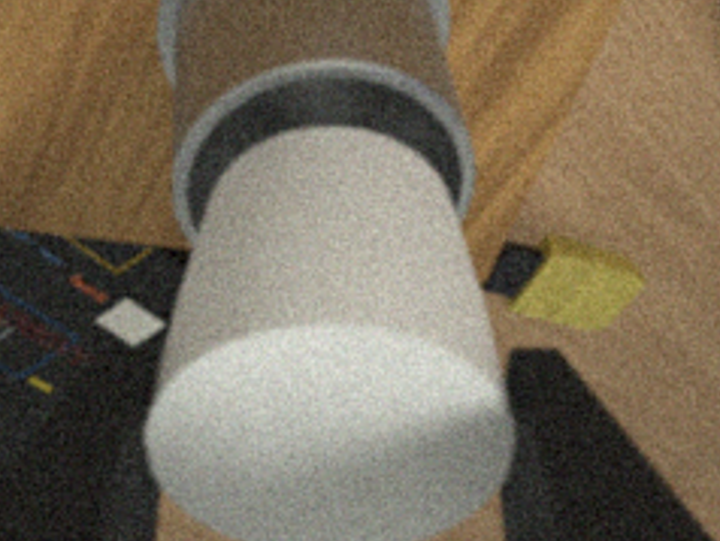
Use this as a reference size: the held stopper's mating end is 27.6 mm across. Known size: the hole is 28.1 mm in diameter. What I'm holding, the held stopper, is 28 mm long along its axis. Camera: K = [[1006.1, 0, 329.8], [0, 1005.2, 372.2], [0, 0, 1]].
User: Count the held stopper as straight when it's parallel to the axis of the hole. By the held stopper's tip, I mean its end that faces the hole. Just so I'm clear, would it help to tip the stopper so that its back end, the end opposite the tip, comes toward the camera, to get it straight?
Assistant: No
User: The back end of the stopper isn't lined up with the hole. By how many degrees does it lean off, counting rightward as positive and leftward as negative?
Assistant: -5°
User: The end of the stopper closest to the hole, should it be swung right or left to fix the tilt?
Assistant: It should be swung left.
